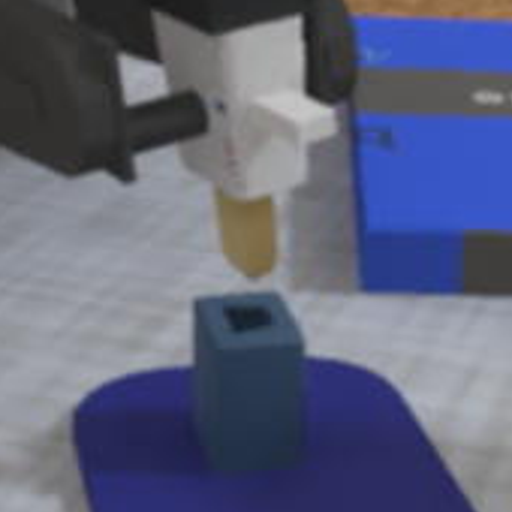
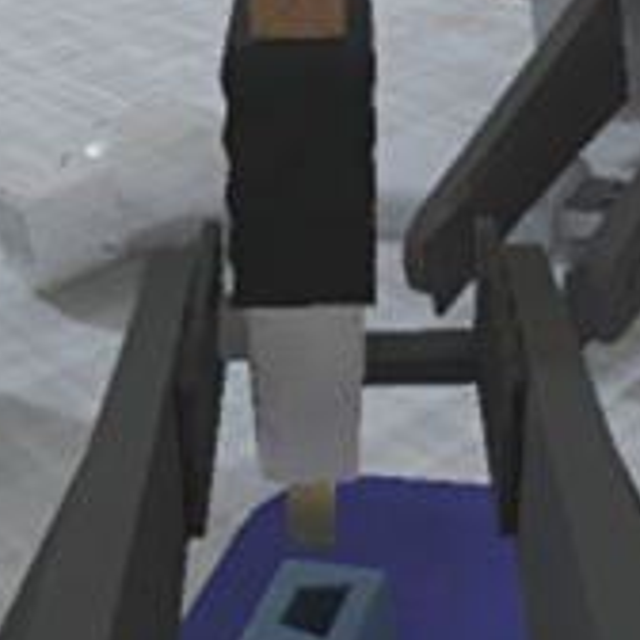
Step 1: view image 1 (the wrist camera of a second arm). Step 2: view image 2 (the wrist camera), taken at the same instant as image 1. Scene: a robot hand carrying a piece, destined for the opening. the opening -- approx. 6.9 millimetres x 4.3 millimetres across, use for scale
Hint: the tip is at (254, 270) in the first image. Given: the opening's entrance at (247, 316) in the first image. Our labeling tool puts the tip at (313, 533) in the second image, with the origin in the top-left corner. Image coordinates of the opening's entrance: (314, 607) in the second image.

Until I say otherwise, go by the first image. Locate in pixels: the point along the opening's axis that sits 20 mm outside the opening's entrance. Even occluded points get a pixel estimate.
(248, 131)
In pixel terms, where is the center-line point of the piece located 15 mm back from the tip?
(238, 129)
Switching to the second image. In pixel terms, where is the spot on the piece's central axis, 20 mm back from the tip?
(307, 334)
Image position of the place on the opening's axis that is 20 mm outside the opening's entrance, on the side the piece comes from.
(281, 414)
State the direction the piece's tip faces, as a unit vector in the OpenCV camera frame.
[0.01, 0.95, 0.30]
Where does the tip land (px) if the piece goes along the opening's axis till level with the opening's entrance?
(322, 589)
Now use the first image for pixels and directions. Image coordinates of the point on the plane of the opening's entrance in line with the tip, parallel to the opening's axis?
(253, 326)
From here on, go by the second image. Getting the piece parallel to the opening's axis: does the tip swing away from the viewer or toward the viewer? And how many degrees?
3° toward
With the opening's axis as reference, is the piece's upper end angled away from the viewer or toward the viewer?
Toward
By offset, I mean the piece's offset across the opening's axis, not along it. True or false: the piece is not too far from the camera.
False
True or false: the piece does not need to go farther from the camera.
True
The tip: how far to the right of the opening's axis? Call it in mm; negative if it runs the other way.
0.9
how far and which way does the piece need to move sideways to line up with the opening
0.9 mm left
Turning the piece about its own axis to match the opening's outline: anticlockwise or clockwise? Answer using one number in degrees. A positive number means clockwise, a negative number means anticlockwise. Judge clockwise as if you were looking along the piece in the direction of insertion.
18
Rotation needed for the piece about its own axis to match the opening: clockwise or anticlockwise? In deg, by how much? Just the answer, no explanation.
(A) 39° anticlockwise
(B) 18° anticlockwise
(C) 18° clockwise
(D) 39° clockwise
C
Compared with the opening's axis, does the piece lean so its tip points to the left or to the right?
Left
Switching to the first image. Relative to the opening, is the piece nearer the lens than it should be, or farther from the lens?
Nearer
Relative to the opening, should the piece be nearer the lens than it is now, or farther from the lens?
Farther
